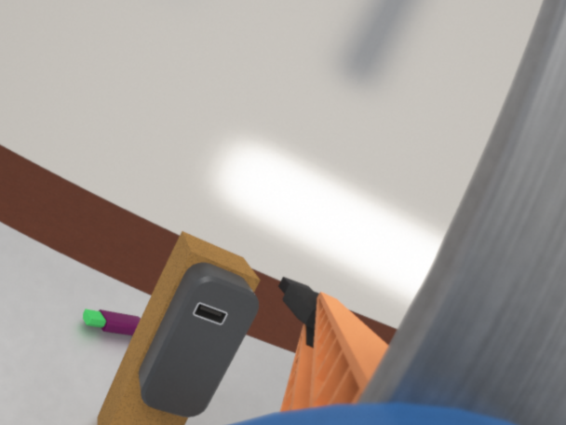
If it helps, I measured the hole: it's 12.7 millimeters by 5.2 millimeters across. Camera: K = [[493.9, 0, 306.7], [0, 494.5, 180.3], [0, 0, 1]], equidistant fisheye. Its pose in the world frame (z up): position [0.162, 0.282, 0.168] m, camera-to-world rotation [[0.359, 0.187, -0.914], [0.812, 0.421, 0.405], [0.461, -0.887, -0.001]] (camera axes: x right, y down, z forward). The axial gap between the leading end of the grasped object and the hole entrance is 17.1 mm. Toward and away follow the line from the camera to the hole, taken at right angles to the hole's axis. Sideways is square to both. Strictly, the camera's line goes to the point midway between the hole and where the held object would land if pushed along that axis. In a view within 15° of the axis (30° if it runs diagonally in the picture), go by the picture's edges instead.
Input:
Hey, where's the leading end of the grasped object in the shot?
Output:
(293, 286)

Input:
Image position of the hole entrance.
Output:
(210, 313)

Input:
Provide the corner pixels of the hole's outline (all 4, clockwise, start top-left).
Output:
(199, 303), (226, 313), (221, 323), (193, 314)

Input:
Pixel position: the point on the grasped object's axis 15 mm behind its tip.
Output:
(307, 301)

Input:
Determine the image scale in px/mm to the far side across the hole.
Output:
2.2

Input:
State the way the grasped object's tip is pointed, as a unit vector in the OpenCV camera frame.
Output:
[-0.36, -0.18, 0.91]

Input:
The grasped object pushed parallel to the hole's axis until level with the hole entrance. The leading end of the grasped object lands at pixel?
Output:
(279, 270)

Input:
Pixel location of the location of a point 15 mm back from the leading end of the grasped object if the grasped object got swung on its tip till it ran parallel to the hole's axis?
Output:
(307, 301)

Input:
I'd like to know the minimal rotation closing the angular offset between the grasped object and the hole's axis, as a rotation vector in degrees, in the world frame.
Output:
[0, 1, 0]

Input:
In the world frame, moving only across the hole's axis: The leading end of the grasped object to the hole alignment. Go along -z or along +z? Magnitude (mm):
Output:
-z, 28 mm

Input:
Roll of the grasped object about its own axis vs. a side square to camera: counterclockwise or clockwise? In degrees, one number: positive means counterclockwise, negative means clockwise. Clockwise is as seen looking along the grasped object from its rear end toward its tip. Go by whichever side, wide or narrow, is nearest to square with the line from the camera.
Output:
24

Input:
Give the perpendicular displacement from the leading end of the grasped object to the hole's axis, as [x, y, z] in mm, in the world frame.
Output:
[0.0, -18.6, -28.1]

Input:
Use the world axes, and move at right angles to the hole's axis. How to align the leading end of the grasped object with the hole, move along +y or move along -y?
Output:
-y

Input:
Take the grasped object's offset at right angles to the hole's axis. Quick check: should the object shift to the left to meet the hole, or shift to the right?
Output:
It should shift to the left.

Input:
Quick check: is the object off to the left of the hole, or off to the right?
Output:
It's off to the right.

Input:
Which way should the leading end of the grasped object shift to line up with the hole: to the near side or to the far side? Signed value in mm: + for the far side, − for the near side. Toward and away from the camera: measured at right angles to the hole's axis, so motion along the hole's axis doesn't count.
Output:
0

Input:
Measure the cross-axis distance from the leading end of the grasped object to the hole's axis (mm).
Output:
34 mm
